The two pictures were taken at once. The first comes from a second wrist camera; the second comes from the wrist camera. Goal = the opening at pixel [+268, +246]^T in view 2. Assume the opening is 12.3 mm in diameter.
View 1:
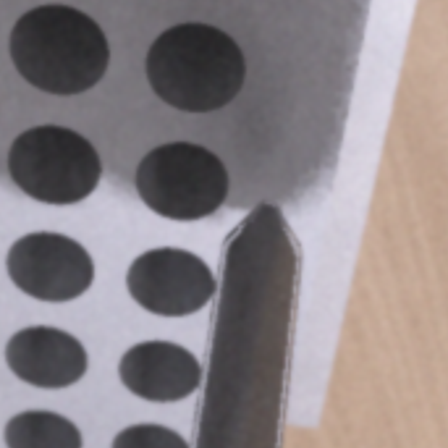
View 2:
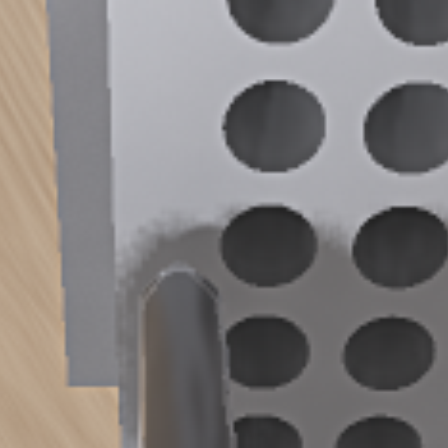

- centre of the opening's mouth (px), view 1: [182, 182]
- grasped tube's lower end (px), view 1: [268, 206]
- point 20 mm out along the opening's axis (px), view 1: [169, 278]
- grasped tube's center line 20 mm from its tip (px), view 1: [254, 313]
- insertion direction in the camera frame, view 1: [0.07, -0.72, 0.69]
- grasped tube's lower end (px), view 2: [178, 270]
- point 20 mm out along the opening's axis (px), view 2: [273, 341]
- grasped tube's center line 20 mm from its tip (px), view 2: [182, 359]
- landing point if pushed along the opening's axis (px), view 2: [179, 251]
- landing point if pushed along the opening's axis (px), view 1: [269, 187]
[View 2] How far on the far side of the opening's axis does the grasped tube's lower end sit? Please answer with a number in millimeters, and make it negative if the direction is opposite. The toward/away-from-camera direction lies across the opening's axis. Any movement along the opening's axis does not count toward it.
+1
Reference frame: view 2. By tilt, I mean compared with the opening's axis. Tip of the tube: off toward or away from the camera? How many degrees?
Away, 4°
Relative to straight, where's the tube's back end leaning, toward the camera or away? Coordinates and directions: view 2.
It's leaning toward the camera.
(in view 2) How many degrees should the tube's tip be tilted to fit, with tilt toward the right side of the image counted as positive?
2°
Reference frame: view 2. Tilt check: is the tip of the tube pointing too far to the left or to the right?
left
